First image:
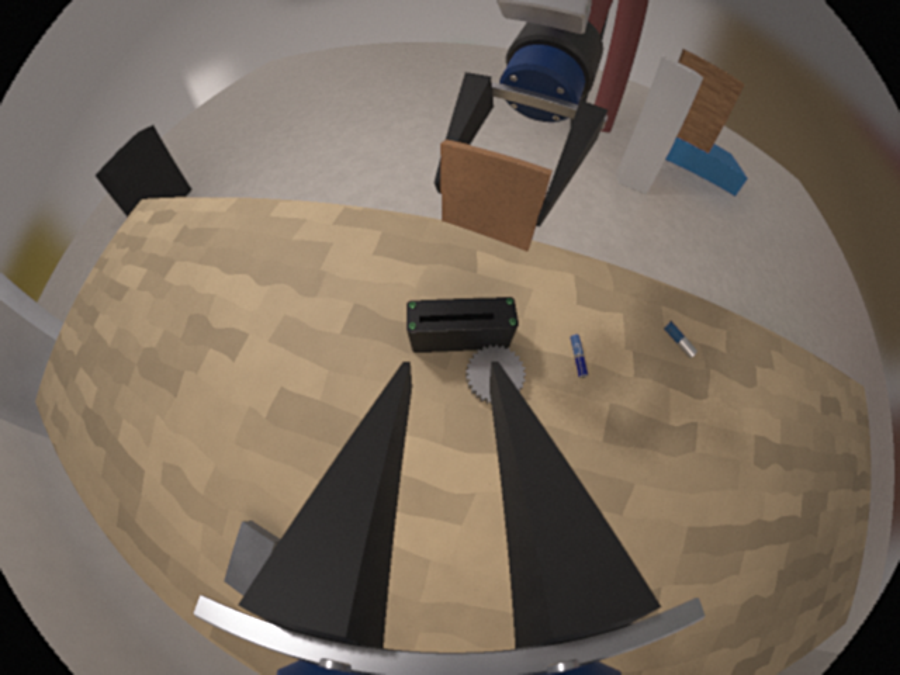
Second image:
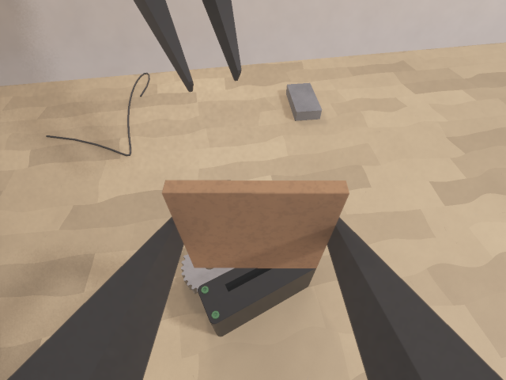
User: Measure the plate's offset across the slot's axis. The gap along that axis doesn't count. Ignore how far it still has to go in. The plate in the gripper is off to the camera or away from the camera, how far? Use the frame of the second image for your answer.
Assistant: To the camera, 29 mm.
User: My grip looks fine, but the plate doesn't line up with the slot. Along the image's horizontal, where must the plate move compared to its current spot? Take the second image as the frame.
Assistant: To the right of it.
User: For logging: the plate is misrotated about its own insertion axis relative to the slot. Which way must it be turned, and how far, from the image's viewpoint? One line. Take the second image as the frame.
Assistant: counterclockwise 29 degrees
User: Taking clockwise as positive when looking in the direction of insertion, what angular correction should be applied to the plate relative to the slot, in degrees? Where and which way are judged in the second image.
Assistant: -29°
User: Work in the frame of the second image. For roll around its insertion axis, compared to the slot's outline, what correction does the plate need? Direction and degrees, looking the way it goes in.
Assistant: Counterclockwise 29°
